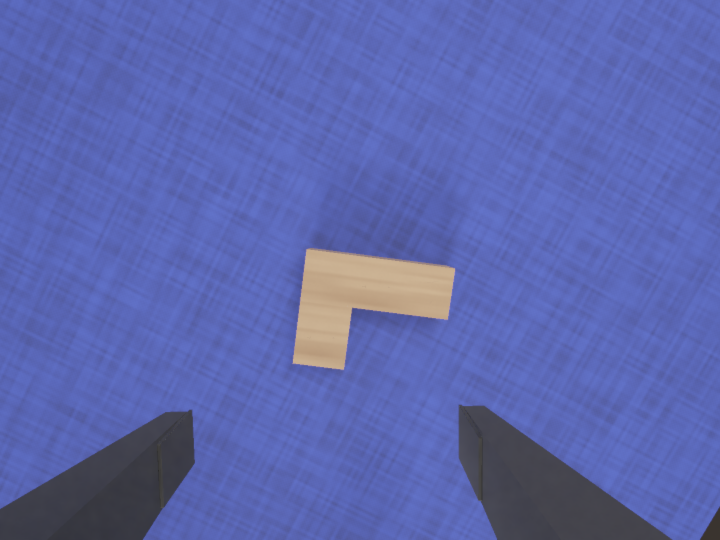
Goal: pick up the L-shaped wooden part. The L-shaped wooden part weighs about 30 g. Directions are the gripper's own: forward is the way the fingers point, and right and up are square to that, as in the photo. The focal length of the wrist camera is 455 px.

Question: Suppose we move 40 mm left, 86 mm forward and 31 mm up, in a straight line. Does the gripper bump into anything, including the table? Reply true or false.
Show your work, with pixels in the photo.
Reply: Path of the gripper's tip: [326, 433] to [257, 301]
Height above the table: 91 mm to 5 mm
After 82 mm, a finger hits the L-shaped wooden part at [357, 308].
Answer: true
